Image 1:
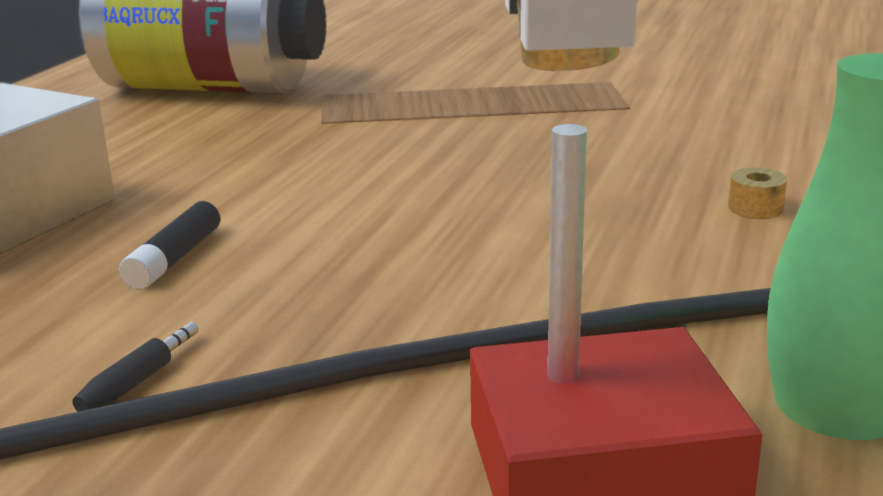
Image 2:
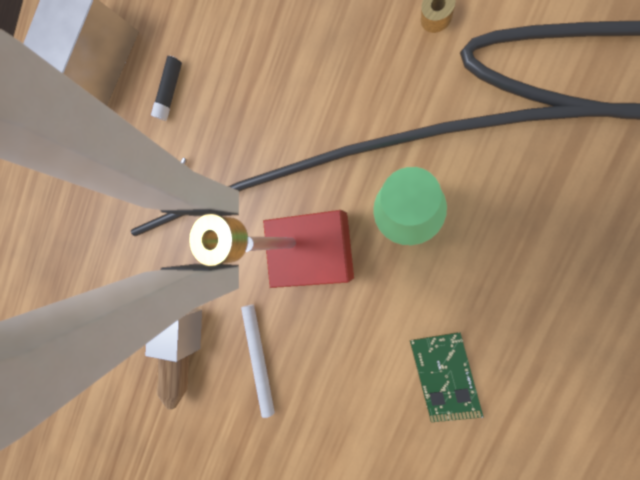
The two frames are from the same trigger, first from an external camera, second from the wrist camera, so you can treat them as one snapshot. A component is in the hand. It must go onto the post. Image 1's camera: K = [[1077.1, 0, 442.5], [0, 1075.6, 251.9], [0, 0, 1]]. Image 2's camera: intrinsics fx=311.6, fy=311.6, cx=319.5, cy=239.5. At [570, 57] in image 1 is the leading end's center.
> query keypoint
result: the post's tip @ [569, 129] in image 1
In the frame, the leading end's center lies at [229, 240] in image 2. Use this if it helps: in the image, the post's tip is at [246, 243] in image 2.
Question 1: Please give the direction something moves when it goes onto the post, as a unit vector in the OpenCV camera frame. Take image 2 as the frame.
[0.27, 0.00, 0.96]
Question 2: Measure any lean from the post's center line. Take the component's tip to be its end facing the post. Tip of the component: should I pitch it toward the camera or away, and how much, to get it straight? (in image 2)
Away, 4.9°
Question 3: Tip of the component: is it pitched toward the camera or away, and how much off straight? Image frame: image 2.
Toward, 4.9°
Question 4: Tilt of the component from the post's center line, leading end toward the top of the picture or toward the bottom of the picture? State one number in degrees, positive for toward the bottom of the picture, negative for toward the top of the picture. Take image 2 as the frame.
0.3
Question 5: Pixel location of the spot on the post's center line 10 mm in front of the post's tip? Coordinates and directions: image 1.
[570, 77]
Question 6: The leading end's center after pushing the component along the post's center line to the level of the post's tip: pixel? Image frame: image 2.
[246, 240]
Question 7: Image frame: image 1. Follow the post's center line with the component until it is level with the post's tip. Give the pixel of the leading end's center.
[568, 126]
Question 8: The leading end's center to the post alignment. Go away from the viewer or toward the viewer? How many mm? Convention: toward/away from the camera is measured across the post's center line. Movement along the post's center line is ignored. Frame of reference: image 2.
Away, 0.1 mm
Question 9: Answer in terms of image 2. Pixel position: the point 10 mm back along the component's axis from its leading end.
[212, 239]
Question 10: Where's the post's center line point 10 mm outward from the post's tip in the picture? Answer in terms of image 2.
[233, 244]
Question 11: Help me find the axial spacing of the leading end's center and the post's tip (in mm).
13.3 mm
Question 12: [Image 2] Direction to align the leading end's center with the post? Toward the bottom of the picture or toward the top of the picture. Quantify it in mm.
Down, 1.6 mm
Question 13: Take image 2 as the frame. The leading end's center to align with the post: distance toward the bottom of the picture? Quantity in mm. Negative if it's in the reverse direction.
1.6
